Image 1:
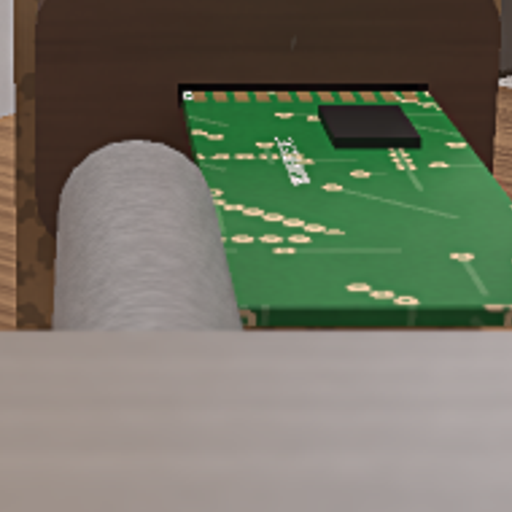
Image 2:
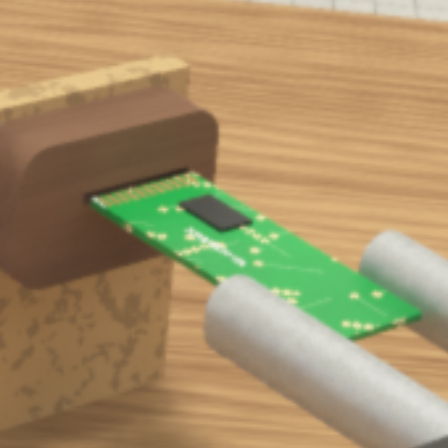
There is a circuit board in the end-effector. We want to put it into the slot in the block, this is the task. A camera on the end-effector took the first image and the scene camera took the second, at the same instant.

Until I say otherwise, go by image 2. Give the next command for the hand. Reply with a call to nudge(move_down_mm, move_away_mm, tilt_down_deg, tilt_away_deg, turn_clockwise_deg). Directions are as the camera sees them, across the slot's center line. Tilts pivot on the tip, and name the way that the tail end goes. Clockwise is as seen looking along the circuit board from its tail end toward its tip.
nudge(0.1, 0.1, 0, 0, 0)
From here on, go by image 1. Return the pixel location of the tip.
[304, 99]
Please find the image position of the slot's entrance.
[302, 96]
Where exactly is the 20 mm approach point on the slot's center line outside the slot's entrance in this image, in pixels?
[327, 147]
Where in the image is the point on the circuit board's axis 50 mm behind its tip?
[382, 258]
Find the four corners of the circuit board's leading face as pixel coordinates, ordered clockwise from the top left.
[182, 91], [427, 91], [426, 107], [182, 107]
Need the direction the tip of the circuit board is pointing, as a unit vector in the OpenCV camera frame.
[0.00, -0.29, 0.96]
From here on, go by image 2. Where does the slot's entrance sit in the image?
[136, 186]
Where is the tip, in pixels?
[142, 189]
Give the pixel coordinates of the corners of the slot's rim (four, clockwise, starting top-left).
[83, 193], [188, 166], [187, 178], [82, 205]
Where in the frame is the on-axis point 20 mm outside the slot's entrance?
[206, 229]
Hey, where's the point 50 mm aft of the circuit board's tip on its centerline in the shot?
[324, 302]
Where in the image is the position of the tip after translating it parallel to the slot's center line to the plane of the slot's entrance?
[136, 185]
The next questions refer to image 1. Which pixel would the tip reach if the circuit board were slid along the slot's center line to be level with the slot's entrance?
[302, 95]
